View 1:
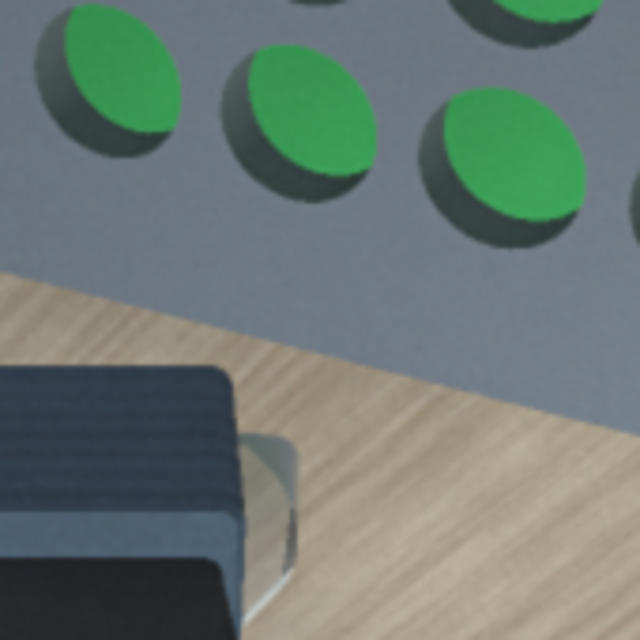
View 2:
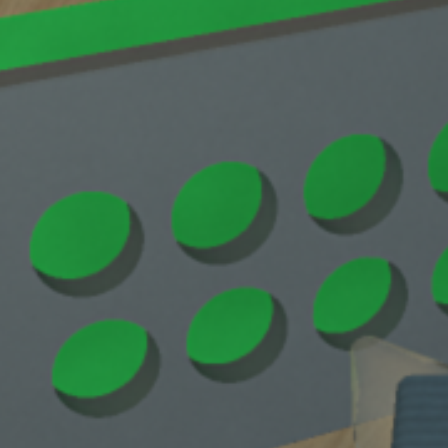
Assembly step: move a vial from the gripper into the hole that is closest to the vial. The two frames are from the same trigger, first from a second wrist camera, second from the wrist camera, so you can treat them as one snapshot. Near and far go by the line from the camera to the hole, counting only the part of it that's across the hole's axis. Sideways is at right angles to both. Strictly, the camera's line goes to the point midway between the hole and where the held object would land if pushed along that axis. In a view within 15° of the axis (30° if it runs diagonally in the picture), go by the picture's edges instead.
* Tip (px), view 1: [277, 457]
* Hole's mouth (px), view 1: [501, 169]
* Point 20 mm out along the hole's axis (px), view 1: [406, 278]
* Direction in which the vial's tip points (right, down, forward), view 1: [0.46, -0.35, 0.81]
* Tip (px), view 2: [364, 348]
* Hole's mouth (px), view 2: [225, 214]
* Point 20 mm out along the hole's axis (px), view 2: [284, 280]
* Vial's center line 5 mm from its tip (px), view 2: [384, 375]
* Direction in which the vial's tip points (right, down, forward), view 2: [-0.46, -0.60, 0.65]
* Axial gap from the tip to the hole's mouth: 42.9 mm
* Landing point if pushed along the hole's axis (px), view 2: [223, 195]
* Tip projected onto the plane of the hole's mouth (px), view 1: [497, 198]

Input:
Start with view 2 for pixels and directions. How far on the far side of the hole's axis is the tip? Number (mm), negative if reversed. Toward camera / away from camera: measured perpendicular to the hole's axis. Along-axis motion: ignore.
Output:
-2.2
